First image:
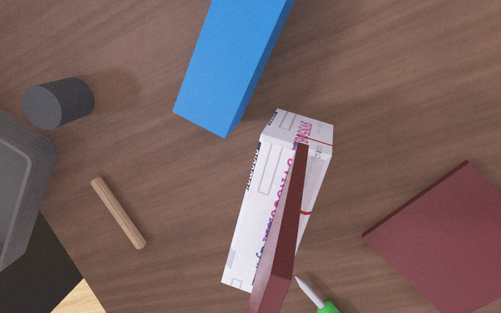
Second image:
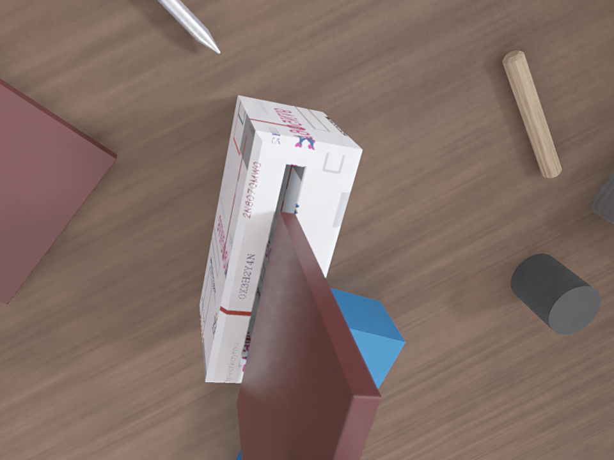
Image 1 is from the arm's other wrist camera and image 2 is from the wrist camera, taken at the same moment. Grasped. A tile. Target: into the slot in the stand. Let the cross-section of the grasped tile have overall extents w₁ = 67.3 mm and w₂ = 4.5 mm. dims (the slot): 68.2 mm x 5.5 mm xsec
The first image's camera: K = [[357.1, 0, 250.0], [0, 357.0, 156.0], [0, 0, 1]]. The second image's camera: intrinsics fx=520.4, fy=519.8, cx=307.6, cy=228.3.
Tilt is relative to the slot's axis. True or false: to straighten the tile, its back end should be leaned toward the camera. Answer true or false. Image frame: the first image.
true
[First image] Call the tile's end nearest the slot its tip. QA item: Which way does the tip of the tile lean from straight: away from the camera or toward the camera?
The tip leans 2° toward the camera.
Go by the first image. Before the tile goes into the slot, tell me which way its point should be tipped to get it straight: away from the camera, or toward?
Away
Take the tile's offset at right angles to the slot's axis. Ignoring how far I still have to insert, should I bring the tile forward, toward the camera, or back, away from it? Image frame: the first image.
I should bring it back.
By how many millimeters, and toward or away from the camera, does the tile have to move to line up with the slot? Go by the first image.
12.6 mm away from the camera.
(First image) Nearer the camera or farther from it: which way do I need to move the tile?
Farther from it.
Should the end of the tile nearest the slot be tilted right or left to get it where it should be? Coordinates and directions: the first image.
right
